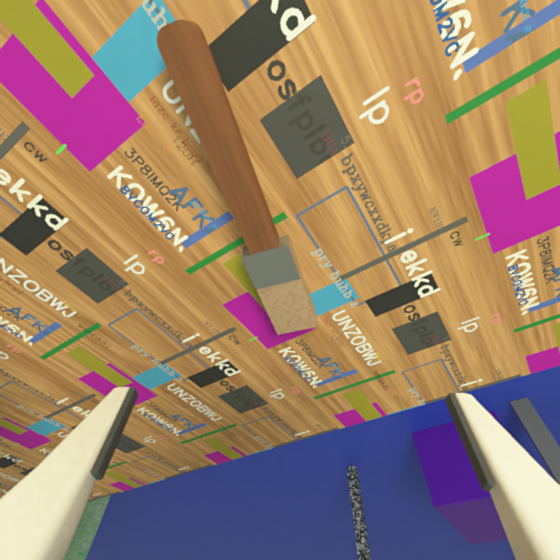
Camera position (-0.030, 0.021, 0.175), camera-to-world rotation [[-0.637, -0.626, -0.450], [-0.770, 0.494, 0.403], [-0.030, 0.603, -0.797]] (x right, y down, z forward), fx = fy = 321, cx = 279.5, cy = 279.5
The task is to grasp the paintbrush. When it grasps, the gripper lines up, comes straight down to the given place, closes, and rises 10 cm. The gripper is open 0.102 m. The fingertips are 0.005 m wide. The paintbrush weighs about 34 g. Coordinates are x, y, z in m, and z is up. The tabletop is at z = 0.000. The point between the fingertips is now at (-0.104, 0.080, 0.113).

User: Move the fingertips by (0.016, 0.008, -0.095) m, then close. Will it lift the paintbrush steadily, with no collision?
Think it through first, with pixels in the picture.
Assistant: Open fingertips: (170, 233) and (353, 234)
Their height above the table: 0.018 m
Way in: clear.
Between the pads: nothing. They close 0.006 m short of it.
Answer: No

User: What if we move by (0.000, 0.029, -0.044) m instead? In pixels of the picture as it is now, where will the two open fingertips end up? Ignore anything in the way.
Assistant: (137, 331) and (350, 334)

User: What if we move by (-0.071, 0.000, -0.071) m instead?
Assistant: (279, 343) and (448, 345)

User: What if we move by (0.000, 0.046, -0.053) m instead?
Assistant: (125, 332) and (320, 335)
